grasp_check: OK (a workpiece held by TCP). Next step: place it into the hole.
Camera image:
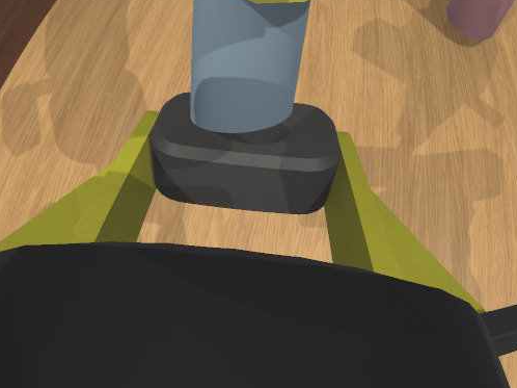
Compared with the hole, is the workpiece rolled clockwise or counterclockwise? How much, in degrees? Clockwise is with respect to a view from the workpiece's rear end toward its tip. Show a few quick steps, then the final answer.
Across its tip, its midline runs from (192, 119) to (289, 103)
Matched to the hole, that would run from (190, 105) to (295, 117)
So it's rolled about 27° counterclockwise
Answer: counterclockwise, 27 degrees
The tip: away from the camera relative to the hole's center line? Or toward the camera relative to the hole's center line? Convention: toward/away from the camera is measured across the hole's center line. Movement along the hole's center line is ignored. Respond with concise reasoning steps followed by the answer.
Tip at (243, 111), hole at (250, 127)
Gap along the axis ≈ 20.2 mm
Pushed straight in, it lands at (234, 204)
Its miss has a component of 78.1 px toward the camera
Scale that way ≈ 3.25 px/mm
Offset = 78.1 / 3.25 = 24.0 mm
Answer: toward
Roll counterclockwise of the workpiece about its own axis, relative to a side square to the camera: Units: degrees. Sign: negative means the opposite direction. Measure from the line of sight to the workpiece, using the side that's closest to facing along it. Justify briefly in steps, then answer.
Across its tip, its midline runs from (192, 119) to (289, 103)
Square to the camera, that would run from (190, 105) to (295, 116)
So it's rolled about 26° counterclockwise
Answer: 26
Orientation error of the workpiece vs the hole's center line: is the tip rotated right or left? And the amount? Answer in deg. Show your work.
Tip at (243, 111)
10 mm back along its center line: (249, 48)
If it were straight, that would be at (249, 48)
The difference has a component of 0.0 px right
At about 7.59 px/mm, that's 0.0 / 7.59 = 0.0 mm
Its rear end leans asin(0.0 / 10) = 0° that way
Answer: 0 degrees
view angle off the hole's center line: 54 degrees
